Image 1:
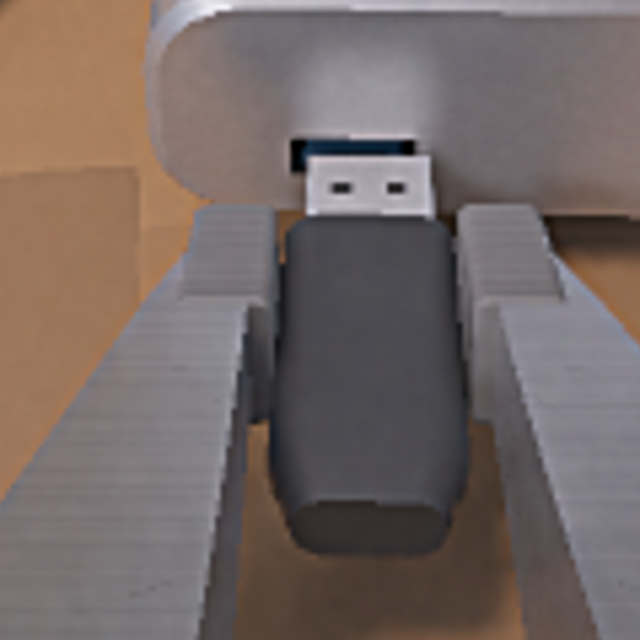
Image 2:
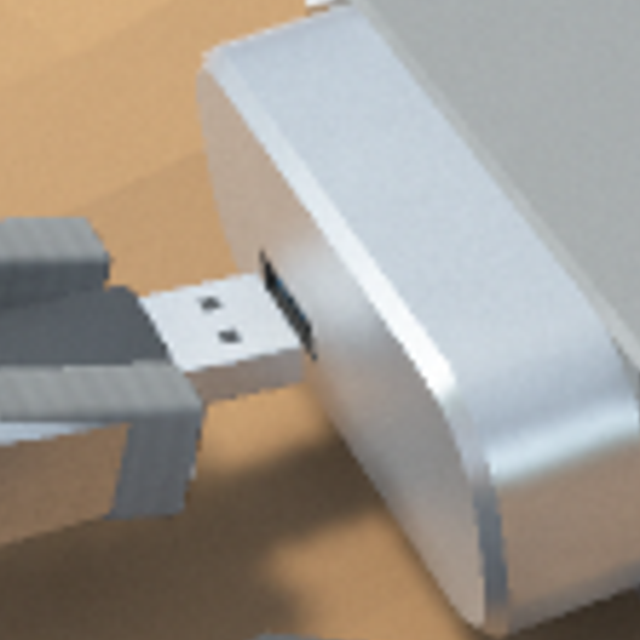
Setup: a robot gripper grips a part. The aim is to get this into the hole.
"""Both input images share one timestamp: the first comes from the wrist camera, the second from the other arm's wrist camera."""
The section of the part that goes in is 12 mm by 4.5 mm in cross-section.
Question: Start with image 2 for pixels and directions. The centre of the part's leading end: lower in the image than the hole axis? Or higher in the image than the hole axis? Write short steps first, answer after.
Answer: Tip at (280, 327), hole at (287, 306)
Gap along the axis ≈ 1.4 mm
Pushed straight in, it lands at (295, 321)
Its miss has a component of 17.4 px down in the image
Scale that way ≈ 11.07 px/mm
Offset = 17.4 / 11.07 = 1.6 mm
=> lower

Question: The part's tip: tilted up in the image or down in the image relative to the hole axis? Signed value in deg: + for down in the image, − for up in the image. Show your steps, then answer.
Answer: Tip at (280, 327)
10 mm back along its center line: (174, 350)
If it were straight, that would be at (176, 363)
The difference has a component of 12.5 px up in the image
At about 11.22 px/mm, that's 12.5 / 11.22 = 1.1 mm
Its tail end leans asin(1.1 / 10) = 6° that way, so its tip points down in the image
=> 6
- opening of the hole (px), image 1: (352, 157)
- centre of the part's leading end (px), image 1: (369, 172)
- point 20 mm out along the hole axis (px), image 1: (353, 306)
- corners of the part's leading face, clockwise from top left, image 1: (308, 153), (430, 155), (428, 191), (309, 190)
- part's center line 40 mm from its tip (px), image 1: (368, 467)
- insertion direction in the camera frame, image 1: [0.01, -0.70, 0.72]
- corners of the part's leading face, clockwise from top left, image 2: (257, 270), (304, 343), (304, 384), (257, 310)
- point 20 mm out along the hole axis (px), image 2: (78, 378)
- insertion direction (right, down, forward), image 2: [0.91, -0.34, 0.26]
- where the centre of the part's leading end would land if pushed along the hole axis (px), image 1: (368, 163)
